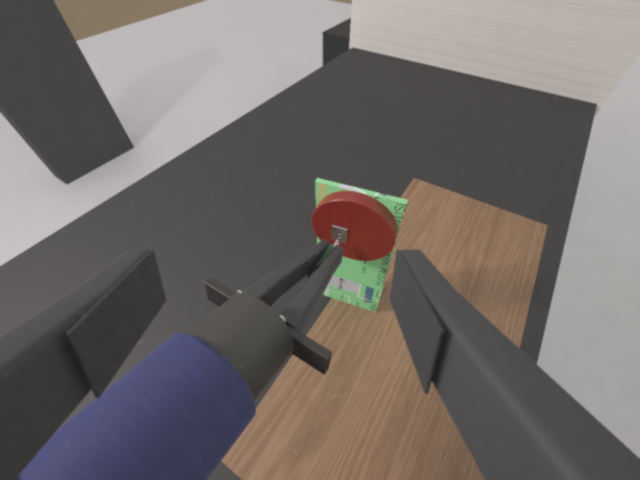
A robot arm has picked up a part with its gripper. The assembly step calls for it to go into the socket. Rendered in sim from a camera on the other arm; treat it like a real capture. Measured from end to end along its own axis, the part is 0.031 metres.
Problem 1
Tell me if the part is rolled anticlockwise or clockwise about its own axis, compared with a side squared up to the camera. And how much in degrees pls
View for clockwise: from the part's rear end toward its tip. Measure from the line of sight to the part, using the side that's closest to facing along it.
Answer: Can't tell exactly from this view: somewhere between 5.0° clockwise and 43.0° anticlockwise. A closer look or another angle would help.

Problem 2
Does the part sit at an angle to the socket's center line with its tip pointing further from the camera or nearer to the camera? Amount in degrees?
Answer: Unclear from this view: probably between 41.0° nearer and 3.0° nearer. I'd look again from closer, or from another side.

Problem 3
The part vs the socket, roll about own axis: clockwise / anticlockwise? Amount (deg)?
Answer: Can't tell exactly from this view: probably between 14.0° clockwise and 34.0° anticlockwise. A closer look or another angle would help.

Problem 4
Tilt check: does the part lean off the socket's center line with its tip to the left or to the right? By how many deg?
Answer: Can't tell exactly from this view: probably between 4.0° left and 34.0° right. I'd look again from closer, or from another side.

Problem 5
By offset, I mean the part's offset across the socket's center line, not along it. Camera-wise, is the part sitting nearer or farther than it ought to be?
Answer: farther

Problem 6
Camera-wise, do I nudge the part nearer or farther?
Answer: nearer
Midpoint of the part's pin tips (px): [338, 241]
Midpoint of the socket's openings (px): [339, 234]
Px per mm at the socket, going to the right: 1.1
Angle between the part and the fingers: 24.4°
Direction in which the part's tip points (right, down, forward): [0.52, -0.77, 0.37]
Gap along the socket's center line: 5 mm
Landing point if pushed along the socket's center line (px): [340, 237]
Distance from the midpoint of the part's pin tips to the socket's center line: 3 mm
